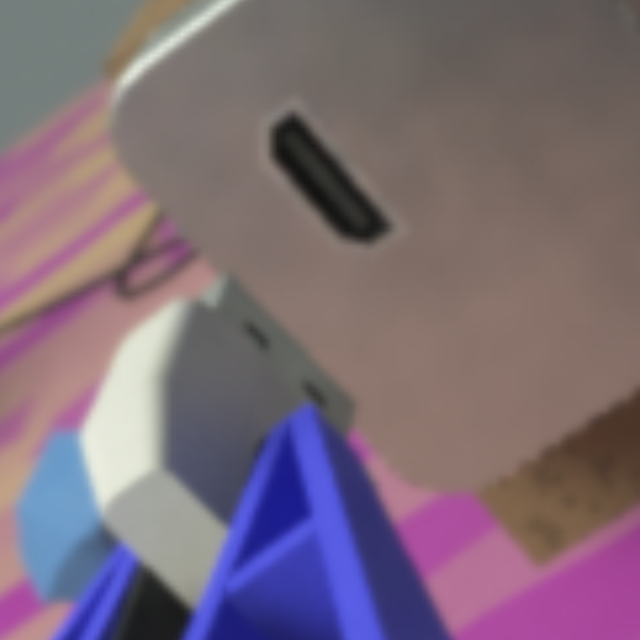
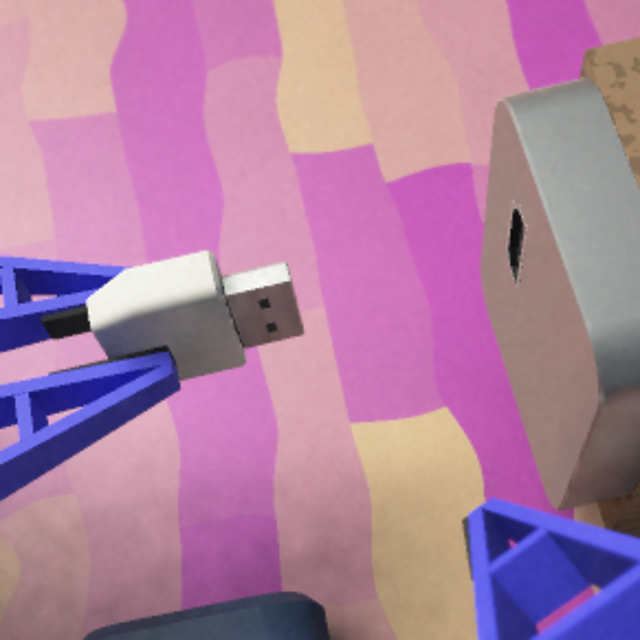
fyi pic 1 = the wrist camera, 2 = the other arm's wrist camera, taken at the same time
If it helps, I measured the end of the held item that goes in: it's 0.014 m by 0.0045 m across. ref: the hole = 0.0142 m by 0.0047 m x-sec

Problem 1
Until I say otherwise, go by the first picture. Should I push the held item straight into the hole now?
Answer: Not yet. Roll the held item 2.6 degrees clockwise, as seen from its back end. Then slide it straight in.

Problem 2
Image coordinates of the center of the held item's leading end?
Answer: [271, 353]

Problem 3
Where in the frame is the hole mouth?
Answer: [325, 183]

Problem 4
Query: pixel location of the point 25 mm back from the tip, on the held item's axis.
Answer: [210, 551]

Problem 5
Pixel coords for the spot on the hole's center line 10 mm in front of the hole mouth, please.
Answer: [310, 231]

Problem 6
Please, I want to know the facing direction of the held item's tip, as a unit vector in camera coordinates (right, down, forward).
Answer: [0.01, -0.33, 0.94]

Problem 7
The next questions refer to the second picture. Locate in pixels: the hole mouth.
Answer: [515, 243]

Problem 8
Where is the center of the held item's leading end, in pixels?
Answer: [295, 294]

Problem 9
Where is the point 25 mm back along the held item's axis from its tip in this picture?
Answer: [115, 337]

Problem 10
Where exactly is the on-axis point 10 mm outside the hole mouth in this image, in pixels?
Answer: [445, 259]

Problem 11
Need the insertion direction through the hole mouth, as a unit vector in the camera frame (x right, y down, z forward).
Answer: [0.97, -0.24, 0.05]

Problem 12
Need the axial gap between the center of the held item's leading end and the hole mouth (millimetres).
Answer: 31 mm

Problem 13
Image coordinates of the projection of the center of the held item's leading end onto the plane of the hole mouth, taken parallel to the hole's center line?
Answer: [515, 242]

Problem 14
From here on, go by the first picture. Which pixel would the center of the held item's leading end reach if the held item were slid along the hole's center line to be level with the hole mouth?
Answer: [324, 183]

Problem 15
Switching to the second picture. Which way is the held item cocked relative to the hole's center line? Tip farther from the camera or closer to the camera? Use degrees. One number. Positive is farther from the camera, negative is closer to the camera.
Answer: -0.2
